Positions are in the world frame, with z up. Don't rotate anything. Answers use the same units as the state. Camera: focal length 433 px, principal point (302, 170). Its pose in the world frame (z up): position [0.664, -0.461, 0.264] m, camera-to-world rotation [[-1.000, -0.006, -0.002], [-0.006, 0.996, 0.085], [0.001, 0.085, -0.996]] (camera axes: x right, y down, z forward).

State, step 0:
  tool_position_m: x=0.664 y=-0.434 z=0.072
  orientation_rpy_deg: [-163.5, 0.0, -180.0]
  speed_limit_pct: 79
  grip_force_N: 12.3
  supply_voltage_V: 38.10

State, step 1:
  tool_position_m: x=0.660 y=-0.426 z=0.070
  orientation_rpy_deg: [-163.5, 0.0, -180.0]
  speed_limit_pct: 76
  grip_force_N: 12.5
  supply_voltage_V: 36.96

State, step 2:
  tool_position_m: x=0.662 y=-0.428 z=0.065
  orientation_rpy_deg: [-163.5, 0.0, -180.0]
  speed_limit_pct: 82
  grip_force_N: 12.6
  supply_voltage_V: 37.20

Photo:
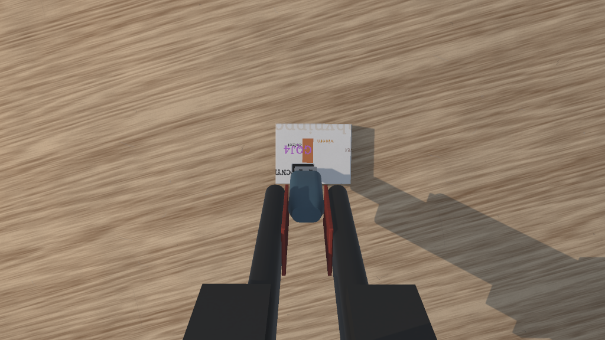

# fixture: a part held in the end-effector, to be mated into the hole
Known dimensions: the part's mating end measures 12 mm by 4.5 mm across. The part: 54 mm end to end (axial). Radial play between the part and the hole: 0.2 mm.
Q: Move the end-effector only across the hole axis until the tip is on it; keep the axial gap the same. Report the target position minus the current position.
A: x=0.001 y=0.000 z=0.000
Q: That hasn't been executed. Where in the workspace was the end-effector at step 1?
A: x=0.660 y=-0.426 z=0.070
